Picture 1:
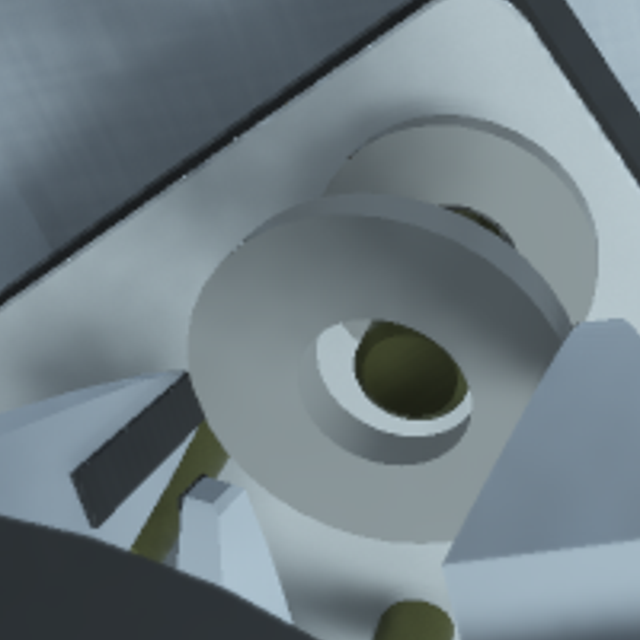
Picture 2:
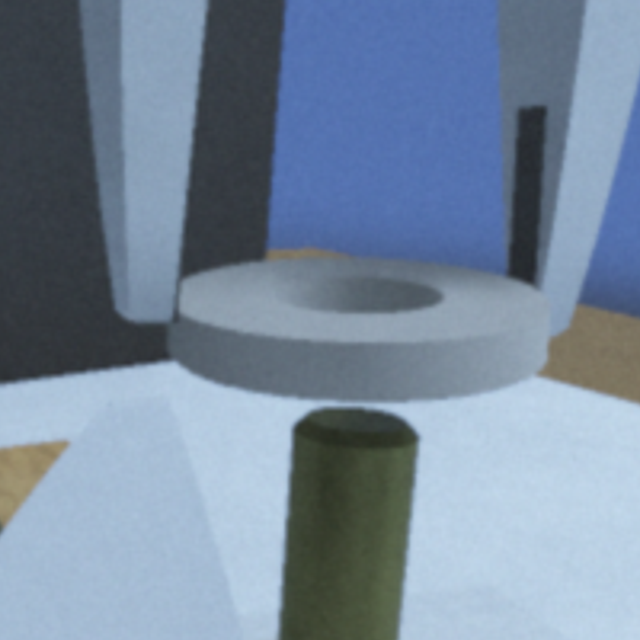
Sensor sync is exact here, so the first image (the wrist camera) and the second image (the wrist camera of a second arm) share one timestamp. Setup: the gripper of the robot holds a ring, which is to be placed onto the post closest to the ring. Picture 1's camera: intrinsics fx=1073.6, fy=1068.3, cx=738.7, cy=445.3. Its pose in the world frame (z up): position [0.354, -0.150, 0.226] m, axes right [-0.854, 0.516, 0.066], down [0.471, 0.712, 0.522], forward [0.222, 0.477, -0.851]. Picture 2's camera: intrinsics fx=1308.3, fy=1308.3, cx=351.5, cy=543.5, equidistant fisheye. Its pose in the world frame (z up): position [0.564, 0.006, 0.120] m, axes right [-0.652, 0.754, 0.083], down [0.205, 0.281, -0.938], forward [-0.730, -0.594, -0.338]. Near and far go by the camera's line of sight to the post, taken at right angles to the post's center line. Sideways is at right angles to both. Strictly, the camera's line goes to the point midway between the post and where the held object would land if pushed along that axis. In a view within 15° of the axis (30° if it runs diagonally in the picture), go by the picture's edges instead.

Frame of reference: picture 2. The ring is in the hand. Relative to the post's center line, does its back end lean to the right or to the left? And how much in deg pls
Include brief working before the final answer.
Leading end at [357, 347]
10 mm back along its center line: [359, 278]
If it were straight, that would be at [363, 277]
The difference has a component of 4.3 px to the left
At about 7.22 px/mm, that's 4.3 / 7.22 = 0.6 mm
Its back end leans asin(0.6 / 10) = 3° that way, so its leading end points to the right
Answer: 3° left
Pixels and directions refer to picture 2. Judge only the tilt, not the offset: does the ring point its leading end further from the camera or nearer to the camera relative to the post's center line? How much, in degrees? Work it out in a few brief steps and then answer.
If it were straight, the ring would be seen about 79° from end-on
It's seen about 75° from end-on
Its back end leans 79 - 75 = 4° nearer to the camera, so its leading end points further from the camera
Answer: 4° further
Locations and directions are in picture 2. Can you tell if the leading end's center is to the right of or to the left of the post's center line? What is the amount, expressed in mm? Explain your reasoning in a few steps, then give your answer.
Leading end at [357, 347], post at [357, 418]
Gap along the axis ≈ 8.8 mm
Pushed straight on, it lands at [352, 407]
Its miss has a component of 5.9 px to the left
Scale that way ≈ 7.15 px/mm
Offset = 5.9 / 7.15 = 0.8 mm
Answer: 0.8 mm left
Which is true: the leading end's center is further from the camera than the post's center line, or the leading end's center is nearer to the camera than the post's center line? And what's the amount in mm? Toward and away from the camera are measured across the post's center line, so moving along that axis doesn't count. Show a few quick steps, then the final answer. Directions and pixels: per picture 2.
Picture 2: leading end at [357, 347], post at [357, 418]
Picture 1: leading end at [400, 367], post at [410, 377]
Let g be the gap along the axis, d the offset away from picture 2's camera, and s the offset to the right in picture 2
s ≈ -0.8 mm
In picture 2 it looks 10.0 mm out along the axis: 0.97 g + 0.25 d = 10.0
In picture 1 it looks -0.7 mm out along the axis: 0.51 g - 0.85 d - 0.13 s = -0.7
Solving: g = 8.7 mm, d = 6.2 mm
Answer: 6.2 mm further
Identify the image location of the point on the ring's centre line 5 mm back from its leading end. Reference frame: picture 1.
[391, 385]
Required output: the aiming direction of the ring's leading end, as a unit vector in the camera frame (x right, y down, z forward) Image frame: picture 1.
[0.01, -0.56, 0.83]
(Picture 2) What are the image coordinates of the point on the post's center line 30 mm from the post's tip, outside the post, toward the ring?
[376, 201]
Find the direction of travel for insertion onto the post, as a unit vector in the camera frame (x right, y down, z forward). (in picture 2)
[-0.08, 0.94, 0.34]
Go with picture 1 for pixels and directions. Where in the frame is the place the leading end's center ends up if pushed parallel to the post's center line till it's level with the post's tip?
[412, 341]
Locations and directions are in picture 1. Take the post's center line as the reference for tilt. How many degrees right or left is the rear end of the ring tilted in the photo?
3° left.
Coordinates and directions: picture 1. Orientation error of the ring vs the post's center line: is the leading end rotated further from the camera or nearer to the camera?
Nearer
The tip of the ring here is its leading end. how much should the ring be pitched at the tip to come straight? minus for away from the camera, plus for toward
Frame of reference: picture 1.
-4°
